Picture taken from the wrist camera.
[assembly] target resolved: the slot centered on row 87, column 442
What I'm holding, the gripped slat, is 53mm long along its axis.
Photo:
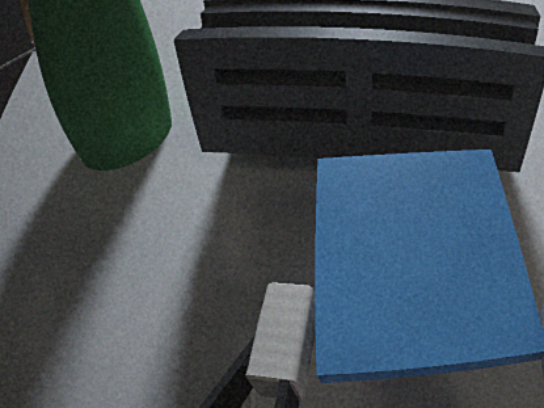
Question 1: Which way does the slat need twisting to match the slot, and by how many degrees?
Clockwise, 2°
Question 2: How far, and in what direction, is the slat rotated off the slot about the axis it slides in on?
2 degrees counterclockwise
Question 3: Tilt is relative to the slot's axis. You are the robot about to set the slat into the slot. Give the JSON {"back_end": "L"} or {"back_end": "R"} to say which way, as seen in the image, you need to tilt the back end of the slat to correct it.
{"back_end": "L"}
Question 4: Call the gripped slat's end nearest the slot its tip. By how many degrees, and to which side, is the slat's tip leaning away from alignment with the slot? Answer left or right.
8 degrees, left
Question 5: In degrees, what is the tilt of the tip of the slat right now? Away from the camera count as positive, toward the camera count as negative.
-6°
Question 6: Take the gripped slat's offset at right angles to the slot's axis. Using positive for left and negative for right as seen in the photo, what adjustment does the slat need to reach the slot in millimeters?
-9.7 mm
